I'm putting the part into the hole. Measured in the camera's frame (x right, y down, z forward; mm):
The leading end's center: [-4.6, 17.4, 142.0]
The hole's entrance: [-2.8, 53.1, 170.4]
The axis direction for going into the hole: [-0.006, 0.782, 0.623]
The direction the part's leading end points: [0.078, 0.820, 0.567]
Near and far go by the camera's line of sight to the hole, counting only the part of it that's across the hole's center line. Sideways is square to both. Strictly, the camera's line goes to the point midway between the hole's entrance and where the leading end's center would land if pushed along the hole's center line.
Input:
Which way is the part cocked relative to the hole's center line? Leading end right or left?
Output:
Right

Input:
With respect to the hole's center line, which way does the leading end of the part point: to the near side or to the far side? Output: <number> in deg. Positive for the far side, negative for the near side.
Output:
-4

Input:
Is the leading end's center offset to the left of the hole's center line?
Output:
Yes
